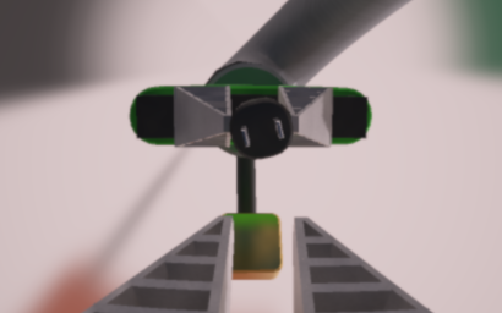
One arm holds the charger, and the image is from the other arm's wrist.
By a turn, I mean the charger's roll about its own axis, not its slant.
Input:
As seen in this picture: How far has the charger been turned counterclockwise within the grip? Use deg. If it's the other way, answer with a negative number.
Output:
14
